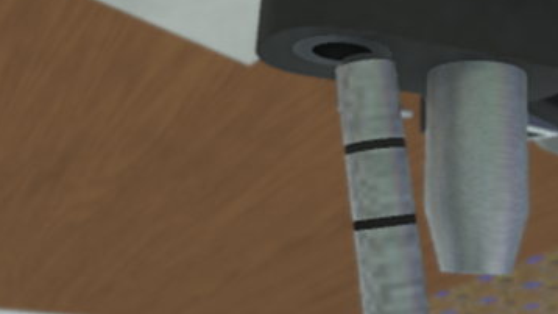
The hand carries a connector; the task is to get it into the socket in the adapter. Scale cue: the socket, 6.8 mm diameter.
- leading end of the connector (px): (363, 58)
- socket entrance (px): (342, 51)
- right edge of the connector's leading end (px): (384, 55)
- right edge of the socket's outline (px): (372, 53)
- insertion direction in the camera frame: [0.05, -0.95, 0.31]
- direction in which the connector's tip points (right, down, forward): [-0.12, -0.96, 0.24]
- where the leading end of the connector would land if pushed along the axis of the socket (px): (364, 43)
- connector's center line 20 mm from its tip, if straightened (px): (353, 254)

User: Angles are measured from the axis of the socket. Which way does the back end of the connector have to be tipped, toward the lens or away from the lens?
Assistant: Toward the lens

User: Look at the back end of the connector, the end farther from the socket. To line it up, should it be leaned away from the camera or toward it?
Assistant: Toward it

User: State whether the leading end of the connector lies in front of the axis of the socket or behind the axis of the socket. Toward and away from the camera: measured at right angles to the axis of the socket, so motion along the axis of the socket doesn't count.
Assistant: in front

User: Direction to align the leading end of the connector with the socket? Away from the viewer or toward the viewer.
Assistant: away
